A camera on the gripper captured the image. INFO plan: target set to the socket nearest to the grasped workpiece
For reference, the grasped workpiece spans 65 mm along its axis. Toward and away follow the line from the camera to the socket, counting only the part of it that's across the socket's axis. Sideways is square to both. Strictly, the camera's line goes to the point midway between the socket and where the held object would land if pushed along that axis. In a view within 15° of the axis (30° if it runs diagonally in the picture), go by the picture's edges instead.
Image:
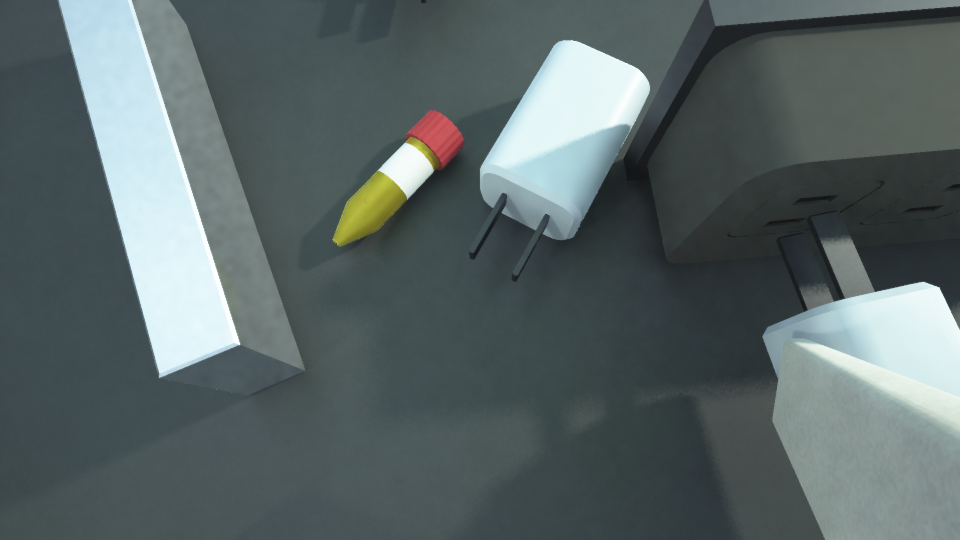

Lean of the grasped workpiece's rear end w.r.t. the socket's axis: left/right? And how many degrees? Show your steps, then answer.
Leading end at (805, 225)
20 mm back along its center line: (841, 312)
If it were straight, that would be at (830, 314)
The difference has a component of 11.6 px right
At about 5.6 px/mm, that's 11.6 / 5.6 = 2.1 mm
Its rear end leans asin(2.1 / 20) = 6° that way, so its leading end points left
=> right, 6 degrees
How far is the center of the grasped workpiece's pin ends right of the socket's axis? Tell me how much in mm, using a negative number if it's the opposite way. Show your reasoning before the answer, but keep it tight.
Leading end at (805, 225), socket at (798, 211)
Gap along the axis ≈ 3.5 mm
Pushed straight in, it lands at (801, 210)
Its miss has a component of 2.6 px right
Scale that way ≈ 5.22 px/mm
Offset = 2.6 / 5.22 = 0.5 mm
=> +0.5
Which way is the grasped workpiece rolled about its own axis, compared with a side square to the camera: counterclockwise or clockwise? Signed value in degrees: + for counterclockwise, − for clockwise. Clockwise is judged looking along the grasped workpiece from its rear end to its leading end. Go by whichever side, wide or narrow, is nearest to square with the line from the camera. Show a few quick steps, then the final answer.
Across its leading end, its midline runs from (791, 227) to (818, 222)
Square to the camera, that would run from (789, 230) to (821, 219)
So it's rolled about 35° clockwise
=> -35
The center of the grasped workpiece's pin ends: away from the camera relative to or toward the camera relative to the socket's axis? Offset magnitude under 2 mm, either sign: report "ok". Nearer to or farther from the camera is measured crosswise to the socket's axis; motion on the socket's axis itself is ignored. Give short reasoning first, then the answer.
Leading end at (805, 225), socket at (798, 211)
Gap along the axis ≈ 3.5 mm
Pushed straight in, it lands at (801, 210)
Its miss has a component of 0.9 px toward the camera
Scale that way ≈ 1.31 px/mm
Offset = 0.9 / 1.31 = 0.7 mm
=> ok
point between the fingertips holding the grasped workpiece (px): (872, 379)
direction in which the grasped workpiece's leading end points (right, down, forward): [-0.21, -0.93, 0.29]
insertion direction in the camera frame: [-0.10, -0.95, 0.29]
